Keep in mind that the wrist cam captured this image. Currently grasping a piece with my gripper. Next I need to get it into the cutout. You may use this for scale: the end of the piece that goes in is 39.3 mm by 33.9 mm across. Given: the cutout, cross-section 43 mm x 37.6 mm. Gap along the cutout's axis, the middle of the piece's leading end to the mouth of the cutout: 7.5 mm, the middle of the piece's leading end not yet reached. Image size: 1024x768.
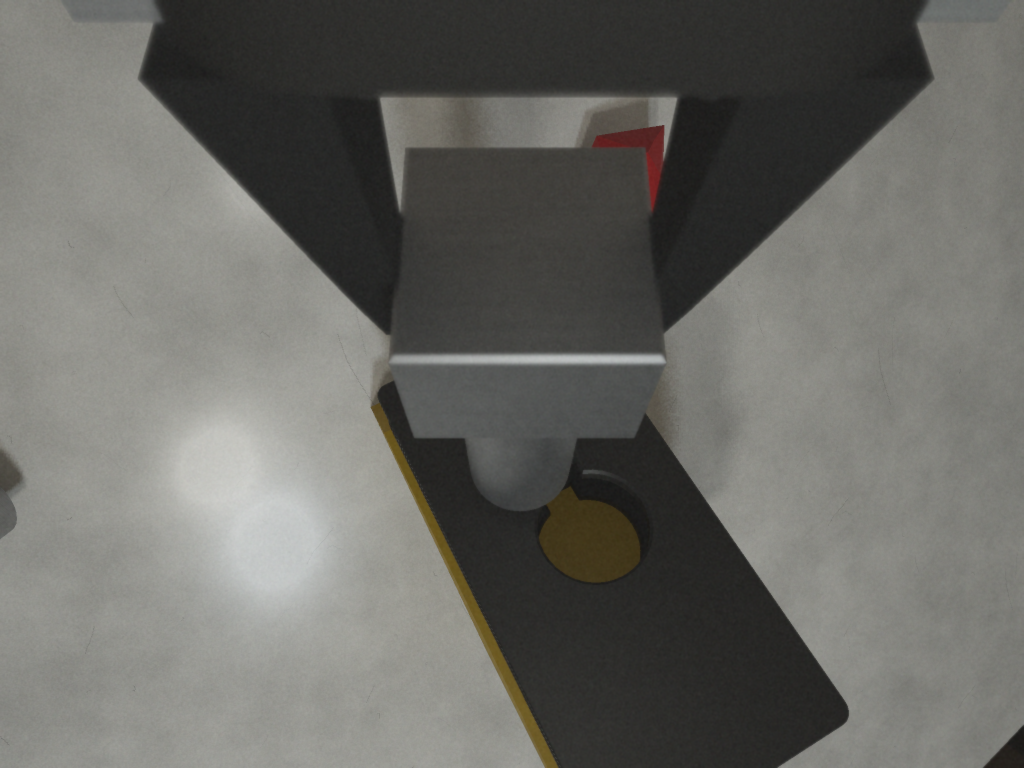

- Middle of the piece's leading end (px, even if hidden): [519, 463]
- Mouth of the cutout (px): [593, 525]
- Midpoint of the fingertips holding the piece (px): [524, 319]
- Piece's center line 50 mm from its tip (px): [521, 405]
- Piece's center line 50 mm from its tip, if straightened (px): [515, 394]

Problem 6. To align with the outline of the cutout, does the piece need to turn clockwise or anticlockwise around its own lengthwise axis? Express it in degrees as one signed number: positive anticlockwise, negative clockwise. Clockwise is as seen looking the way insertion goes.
28

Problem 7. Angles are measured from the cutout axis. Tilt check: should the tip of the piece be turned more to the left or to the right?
right

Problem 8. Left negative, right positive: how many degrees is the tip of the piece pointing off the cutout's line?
-2°

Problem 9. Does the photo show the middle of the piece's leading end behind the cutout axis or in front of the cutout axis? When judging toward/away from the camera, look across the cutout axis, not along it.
Behind

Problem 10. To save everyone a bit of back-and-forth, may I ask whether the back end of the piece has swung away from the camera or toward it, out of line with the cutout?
Toward

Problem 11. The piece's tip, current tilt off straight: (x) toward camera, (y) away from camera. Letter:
y
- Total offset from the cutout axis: 31.2 mm
